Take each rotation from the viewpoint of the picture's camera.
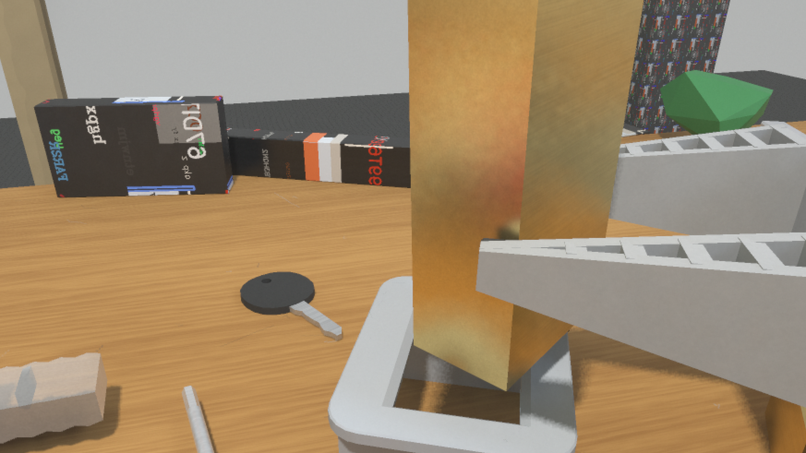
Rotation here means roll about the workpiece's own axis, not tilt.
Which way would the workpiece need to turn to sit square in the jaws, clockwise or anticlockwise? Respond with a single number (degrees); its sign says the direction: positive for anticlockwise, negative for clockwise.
30
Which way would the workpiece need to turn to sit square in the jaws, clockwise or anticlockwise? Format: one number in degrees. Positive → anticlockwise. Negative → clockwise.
30
